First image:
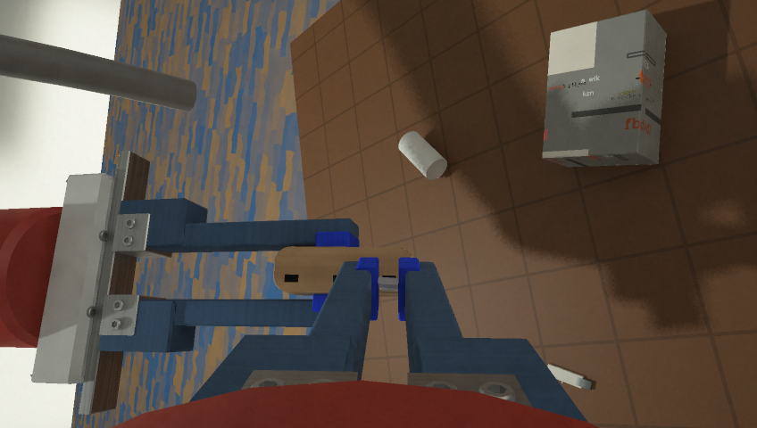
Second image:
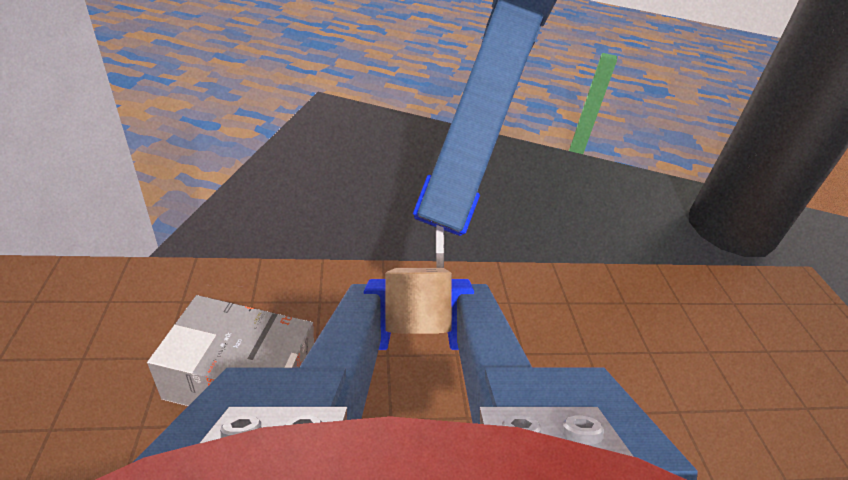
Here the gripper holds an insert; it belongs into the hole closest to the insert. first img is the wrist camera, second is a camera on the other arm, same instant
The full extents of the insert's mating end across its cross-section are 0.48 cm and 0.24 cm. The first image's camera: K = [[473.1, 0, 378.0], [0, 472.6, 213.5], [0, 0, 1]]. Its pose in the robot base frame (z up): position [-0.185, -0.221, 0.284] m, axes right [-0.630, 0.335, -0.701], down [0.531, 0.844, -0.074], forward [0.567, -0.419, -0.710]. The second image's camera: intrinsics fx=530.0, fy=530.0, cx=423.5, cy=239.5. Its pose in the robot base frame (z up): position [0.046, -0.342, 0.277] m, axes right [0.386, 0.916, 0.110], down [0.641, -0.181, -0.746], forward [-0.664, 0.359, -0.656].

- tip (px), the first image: (388, 288)
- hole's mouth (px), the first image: (389, 279)
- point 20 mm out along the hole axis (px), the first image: (388, 273)
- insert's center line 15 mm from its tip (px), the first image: (388, 284)
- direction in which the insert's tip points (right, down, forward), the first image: [0.03, 0.25, 0.97]
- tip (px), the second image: (440, 268)
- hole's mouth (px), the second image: (430, 268)
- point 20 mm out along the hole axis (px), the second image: (430, 211)
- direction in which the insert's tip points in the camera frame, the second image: [0.01, 1.00, -0.03]
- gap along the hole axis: 0.2 mm
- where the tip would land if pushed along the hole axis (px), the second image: (440, 268)
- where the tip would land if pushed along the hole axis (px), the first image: (388, 288)
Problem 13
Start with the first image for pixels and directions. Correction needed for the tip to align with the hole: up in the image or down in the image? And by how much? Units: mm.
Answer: 3.5 mm up
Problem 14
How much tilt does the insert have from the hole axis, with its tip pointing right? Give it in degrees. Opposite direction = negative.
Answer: 0.0
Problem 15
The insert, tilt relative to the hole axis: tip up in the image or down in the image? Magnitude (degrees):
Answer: 0.4° down
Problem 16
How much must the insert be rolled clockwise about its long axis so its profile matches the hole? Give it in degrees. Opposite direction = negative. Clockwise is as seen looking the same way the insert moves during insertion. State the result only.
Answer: -3.9
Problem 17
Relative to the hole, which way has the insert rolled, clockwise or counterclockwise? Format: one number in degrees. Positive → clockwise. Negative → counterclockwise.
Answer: +3.9
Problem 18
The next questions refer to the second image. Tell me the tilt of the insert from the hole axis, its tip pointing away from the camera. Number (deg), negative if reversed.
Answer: 0.0
